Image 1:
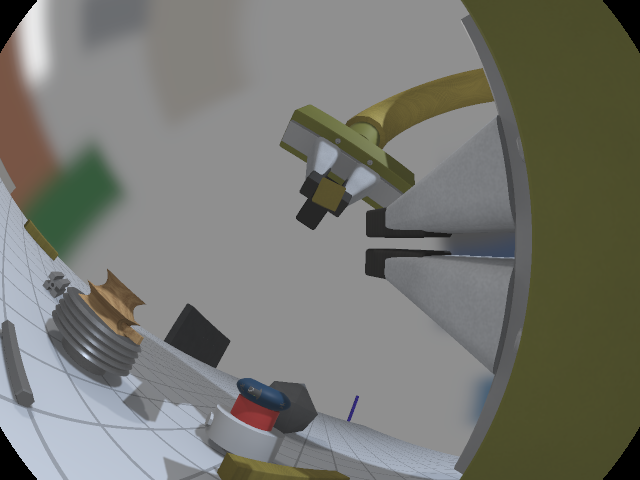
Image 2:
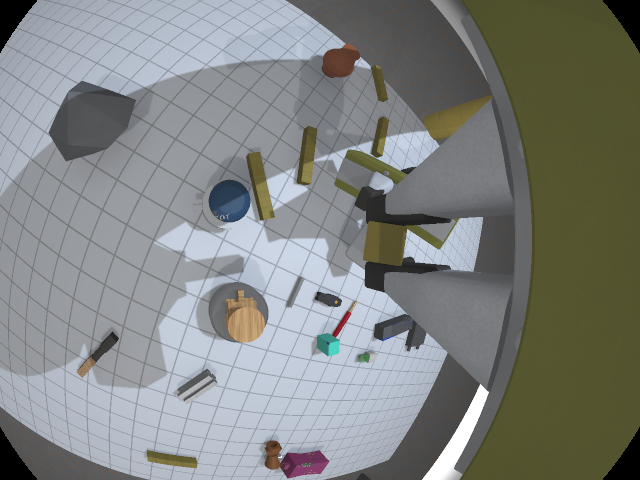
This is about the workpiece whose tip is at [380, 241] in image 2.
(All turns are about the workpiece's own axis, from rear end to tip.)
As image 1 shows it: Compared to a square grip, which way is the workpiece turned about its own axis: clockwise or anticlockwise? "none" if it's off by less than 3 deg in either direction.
Anticlockwise
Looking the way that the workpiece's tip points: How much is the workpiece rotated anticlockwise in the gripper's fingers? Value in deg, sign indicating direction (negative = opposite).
-7.7
